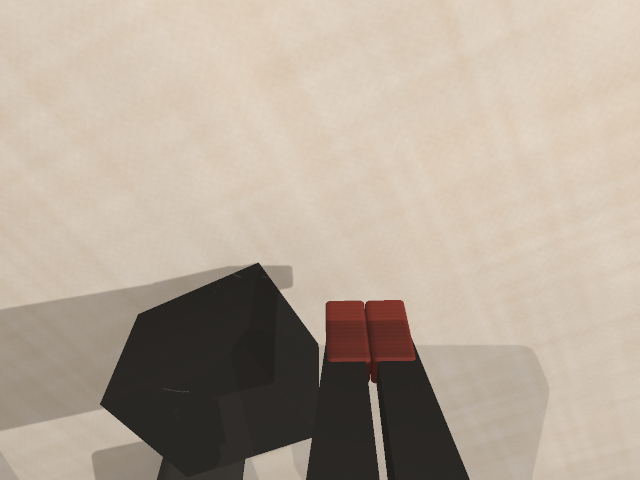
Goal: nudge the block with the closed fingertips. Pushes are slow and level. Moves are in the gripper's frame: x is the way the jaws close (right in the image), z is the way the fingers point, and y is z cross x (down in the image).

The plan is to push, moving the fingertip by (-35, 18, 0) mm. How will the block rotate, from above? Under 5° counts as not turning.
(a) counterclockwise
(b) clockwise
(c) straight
a

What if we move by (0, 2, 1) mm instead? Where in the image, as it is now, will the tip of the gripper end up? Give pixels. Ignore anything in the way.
(363, 313)
